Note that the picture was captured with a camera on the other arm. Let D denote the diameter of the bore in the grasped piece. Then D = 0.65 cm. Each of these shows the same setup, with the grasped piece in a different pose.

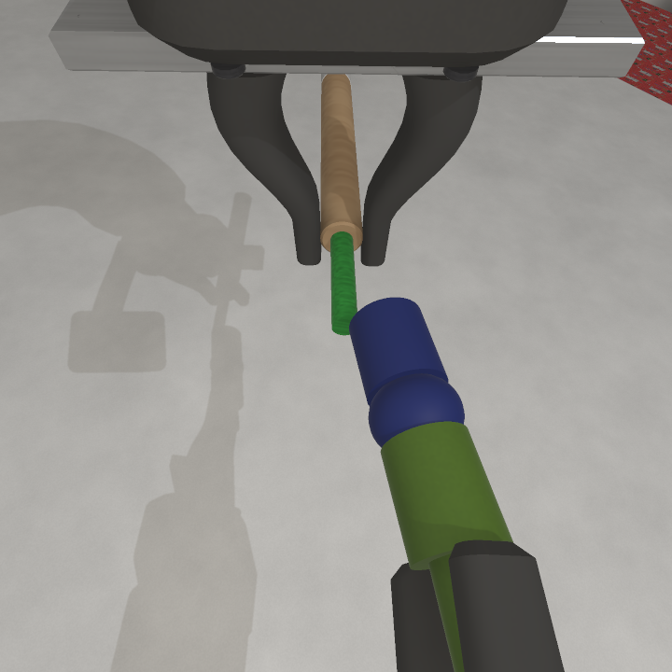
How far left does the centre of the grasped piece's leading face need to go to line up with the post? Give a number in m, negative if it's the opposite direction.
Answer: 0.0089
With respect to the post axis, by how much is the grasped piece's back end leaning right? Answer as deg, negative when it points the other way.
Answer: 9
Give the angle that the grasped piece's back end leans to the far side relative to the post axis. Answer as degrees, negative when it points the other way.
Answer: -1
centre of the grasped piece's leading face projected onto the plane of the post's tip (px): (383, 310)
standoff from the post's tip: 0.0032 m

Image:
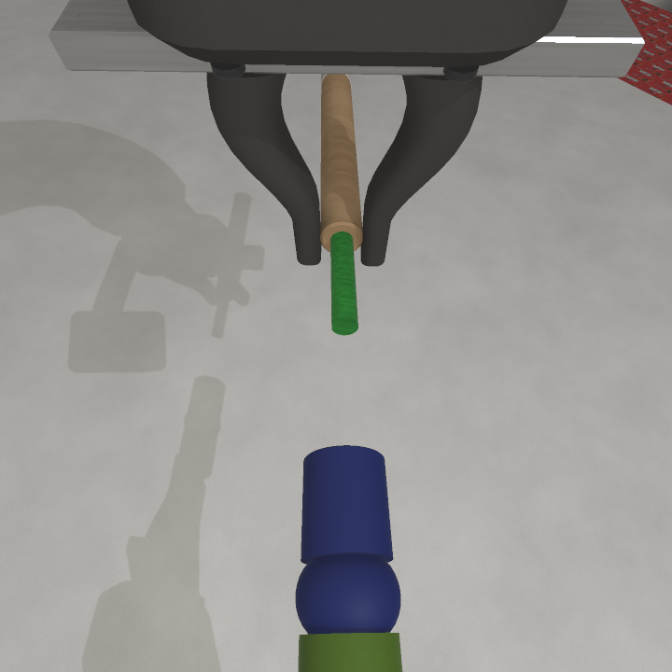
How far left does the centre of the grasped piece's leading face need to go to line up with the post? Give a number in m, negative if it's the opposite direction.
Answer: -0.0011
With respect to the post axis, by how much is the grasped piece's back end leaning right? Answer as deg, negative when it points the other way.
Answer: 0
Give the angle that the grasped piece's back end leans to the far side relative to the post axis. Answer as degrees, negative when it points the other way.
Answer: 0
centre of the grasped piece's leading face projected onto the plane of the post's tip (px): (340, 337)
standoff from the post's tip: 0.0297 m

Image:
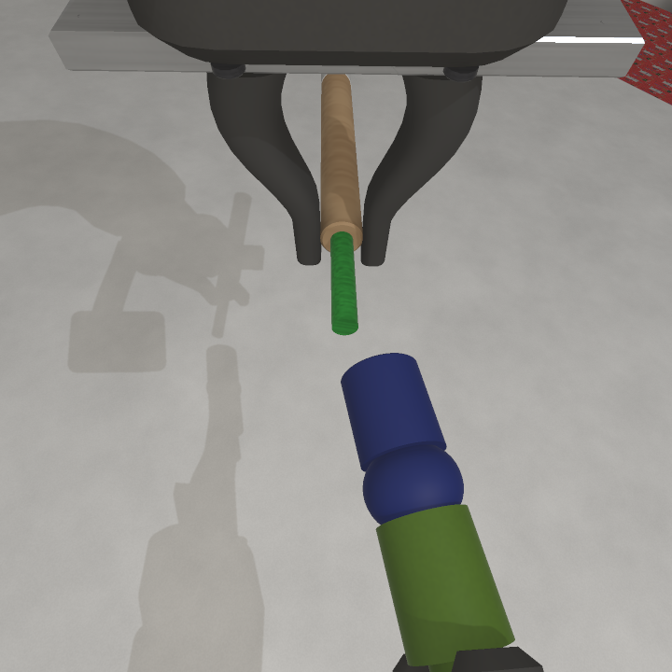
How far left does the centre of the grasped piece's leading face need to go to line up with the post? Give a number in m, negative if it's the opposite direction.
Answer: 0.0066
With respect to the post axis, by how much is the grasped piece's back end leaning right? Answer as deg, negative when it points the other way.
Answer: 10
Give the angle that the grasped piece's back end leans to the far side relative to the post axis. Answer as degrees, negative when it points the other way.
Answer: 4
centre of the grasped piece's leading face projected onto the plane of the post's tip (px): (373, 315)
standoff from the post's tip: 0.0148 m

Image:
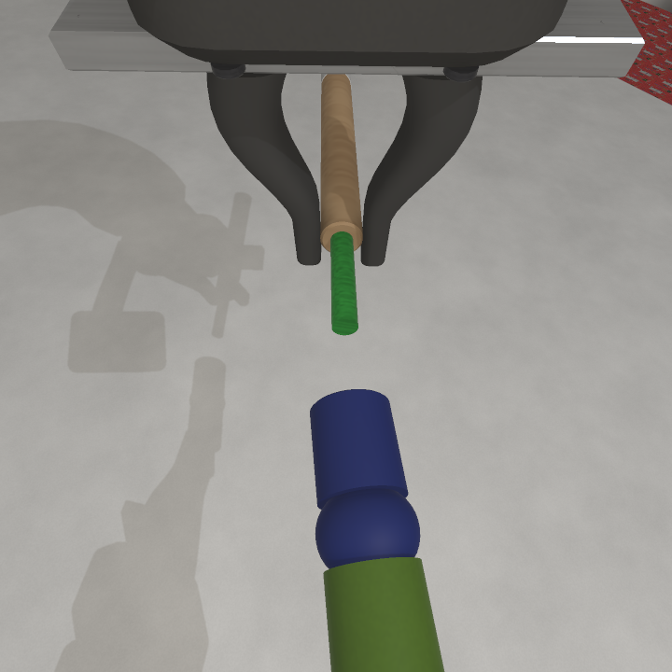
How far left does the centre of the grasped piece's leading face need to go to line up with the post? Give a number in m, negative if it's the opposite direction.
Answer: 0.0003
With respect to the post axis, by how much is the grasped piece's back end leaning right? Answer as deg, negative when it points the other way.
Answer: 5
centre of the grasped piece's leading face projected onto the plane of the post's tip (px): (346, 322)
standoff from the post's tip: 0.0213 m

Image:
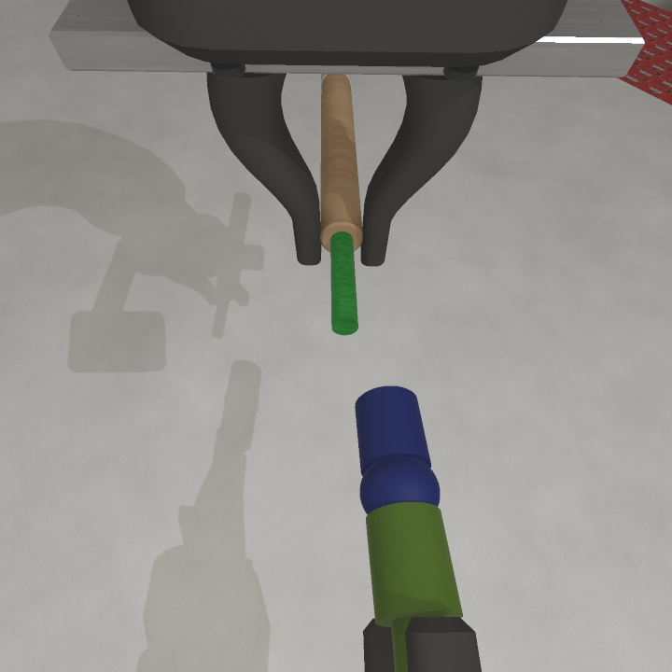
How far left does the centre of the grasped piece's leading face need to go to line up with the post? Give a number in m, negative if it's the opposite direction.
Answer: 0.0086
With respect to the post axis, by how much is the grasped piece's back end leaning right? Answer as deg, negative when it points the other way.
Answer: 2
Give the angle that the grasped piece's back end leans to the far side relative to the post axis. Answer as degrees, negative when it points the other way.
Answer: -6
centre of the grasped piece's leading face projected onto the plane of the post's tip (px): (382, 369)
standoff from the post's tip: 0.0099 m

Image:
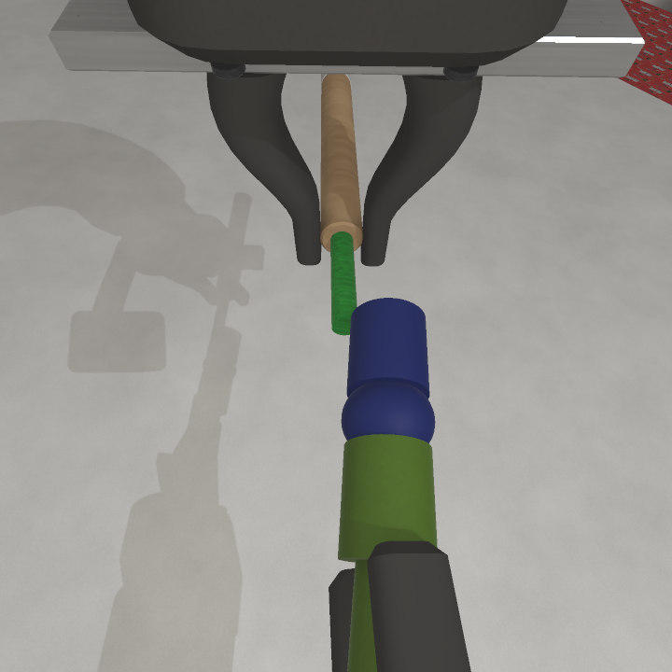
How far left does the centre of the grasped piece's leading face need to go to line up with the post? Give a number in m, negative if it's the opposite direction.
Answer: 0.0096
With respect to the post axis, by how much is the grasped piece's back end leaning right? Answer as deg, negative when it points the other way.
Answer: -5
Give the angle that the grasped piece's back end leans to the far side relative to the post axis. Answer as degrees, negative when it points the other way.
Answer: 4
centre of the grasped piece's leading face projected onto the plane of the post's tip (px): (386, 308)
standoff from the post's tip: 0.0029 m

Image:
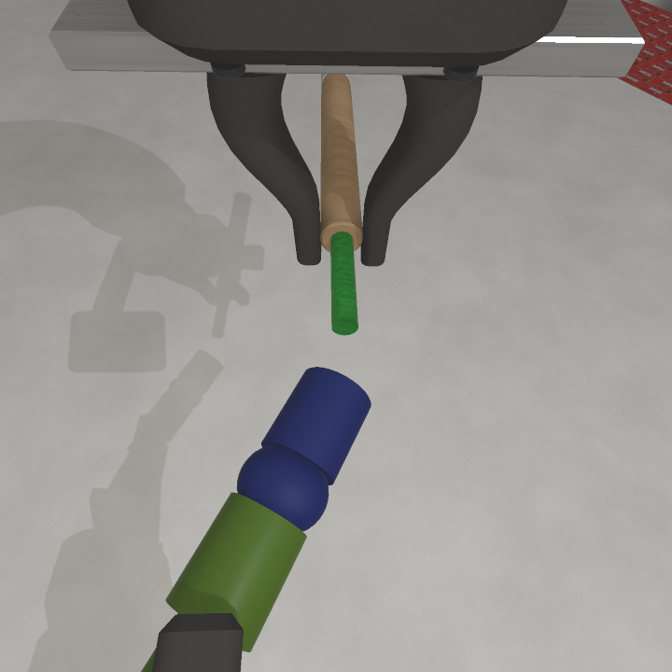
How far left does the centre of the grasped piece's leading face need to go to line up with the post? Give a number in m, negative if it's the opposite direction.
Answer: -0.0020
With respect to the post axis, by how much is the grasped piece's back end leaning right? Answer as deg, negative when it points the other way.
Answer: -27
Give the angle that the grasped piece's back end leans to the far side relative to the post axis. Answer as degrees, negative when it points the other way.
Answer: 1
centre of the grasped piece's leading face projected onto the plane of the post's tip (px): (336, 331)
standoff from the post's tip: 0.0152 m

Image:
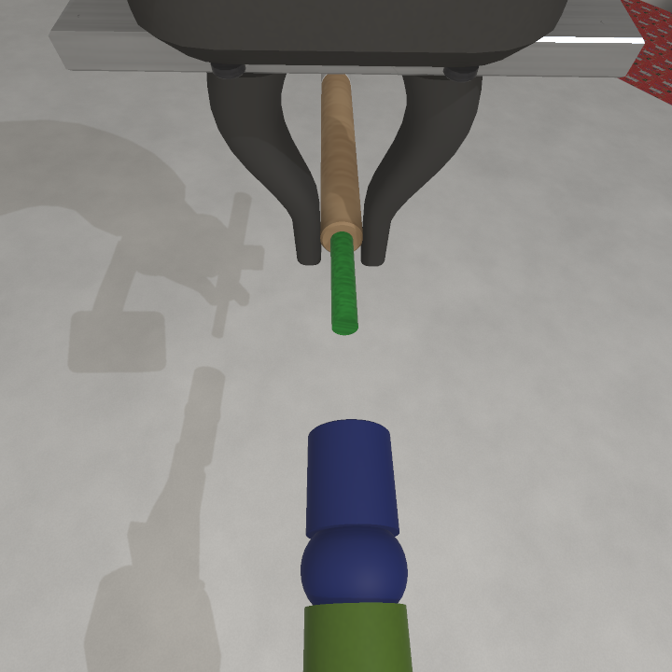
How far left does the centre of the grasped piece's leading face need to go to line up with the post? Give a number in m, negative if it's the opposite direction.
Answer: 0.0000
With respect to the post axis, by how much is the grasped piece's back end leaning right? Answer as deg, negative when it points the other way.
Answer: 0
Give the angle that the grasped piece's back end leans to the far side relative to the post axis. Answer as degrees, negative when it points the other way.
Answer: 0
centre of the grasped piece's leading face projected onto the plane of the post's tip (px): (344, 327)
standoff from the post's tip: 0.0263 m
